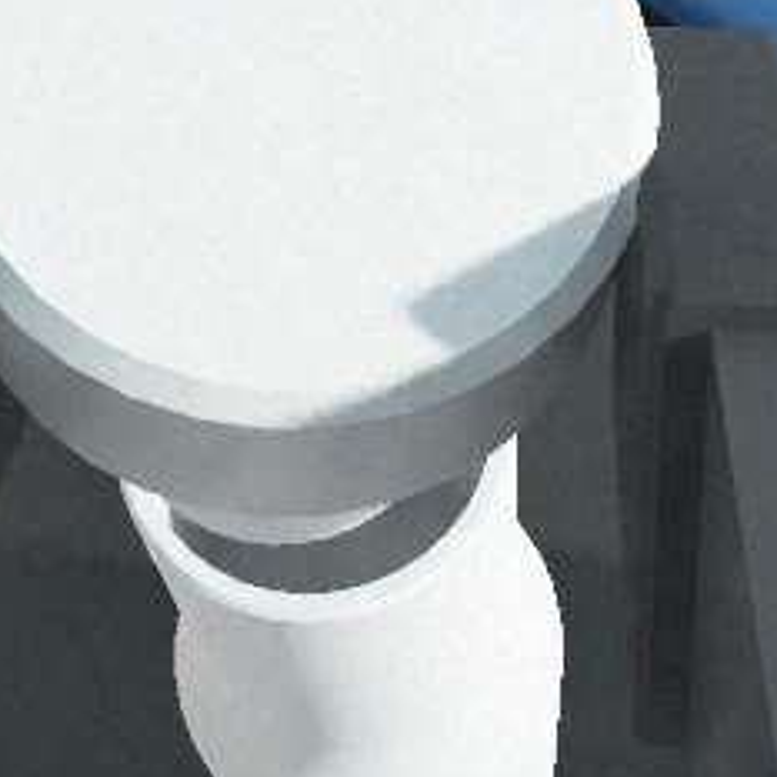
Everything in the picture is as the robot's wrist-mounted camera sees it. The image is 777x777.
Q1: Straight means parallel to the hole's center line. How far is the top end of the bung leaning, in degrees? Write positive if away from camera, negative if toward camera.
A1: -3°
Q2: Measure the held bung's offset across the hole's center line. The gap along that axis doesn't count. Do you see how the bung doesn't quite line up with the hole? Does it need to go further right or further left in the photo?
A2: It needs to go further right.
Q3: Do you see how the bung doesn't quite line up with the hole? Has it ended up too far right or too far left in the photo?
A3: It's ended up too far left.
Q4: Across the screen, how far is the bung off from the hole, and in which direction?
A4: 1.3 mm to the left
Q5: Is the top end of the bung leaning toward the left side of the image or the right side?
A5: Right side
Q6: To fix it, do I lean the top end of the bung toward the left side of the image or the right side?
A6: Left side
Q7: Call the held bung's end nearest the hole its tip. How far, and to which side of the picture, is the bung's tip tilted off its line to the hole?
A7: 6° to the left
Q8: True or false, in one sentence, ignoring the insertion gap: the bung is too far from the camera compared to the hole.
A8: False, it is not too far from the camera.
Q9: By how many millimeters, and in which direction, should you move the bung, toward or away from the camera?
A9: 2.6 mm away from the camera
